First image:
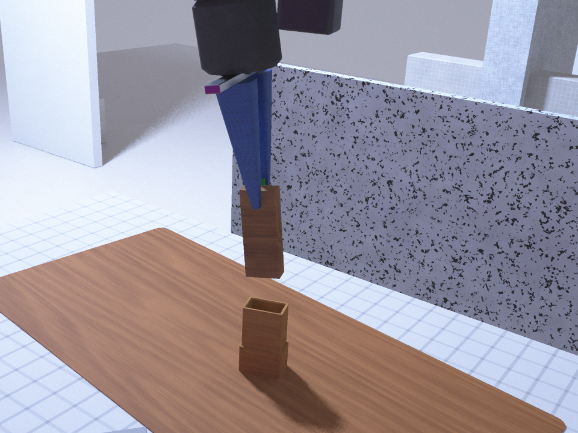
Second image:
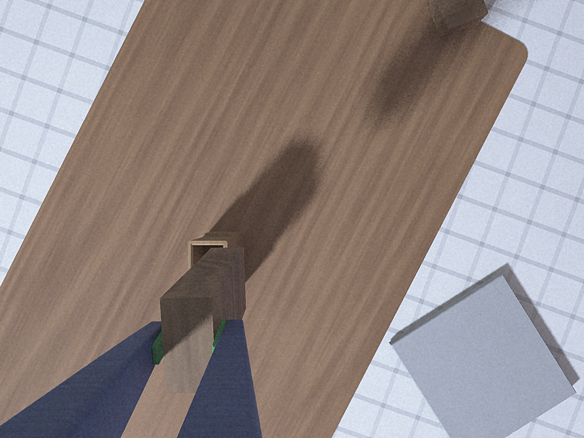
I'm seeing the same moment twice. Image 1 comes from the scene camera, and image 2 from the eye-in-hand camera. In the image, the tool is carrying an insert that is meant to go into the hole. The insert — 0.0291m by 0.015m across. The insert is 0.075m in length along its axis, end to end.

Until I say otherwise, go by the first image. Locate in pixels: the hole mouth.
[265, 305]

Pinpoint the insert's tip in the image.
[265, 274]

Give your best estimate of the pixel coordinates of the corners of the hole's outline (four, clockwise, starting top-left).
[252, 298], [285, 304], [280, 313], [246, 306]

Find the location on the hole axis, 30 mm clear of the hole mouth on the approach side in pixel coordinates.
[267, 274]

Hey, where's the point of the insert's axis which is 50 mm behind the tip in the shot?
[261, 217]

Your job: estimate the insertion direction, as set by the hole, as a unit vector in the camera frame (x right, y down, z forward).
[-0.05, 0.92, 0.38]

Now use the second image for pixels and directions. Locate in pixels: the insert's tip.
[228, 278]

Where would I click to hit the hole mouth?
[207, 273]

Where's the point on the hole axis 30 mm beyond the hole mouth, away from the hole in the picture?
[196, 281]

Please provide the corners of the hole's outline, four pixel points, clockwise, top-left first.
[192, 245], [222, 245], [223, 300], [192, 300]

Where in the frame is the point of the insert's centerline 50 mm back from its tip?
[206, 315]

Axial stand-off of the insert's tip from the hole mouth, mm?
39.2 mm

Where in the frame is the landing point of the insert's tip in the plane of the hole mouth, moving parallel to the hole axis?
[238, 267]

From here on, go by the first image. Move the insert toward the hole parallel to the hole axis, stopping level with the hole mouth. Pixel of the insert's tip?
[263, 315]

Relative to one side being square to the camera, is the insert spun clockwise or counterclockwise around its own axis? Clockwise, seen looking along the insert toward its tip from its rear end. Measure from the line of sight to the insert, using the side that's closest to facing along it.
Clockwise

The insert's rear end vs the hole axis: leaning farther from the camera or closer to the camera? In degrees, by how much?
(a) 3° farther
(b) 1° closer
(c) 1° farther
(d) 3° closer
a

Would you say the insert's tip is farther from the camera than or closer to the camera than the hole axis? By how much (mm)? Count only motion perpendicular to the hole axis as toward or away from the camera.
Closer, 17.2 mm

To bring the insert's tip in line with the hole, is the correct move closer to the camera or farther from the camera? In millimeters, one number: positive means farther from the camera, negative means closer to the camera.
17.2

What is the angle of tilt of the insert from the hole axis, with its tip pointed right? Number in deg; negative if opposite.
6

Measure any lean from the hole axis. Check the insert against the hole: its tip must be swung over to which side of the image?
Left

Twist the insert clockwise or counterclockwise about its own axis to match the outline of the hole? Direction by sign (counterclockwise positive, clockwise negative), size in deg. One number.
-1

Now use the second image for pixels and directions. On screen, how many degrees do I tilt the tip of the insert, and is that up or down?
6°, down

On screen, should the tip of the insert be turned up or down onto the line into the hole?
down
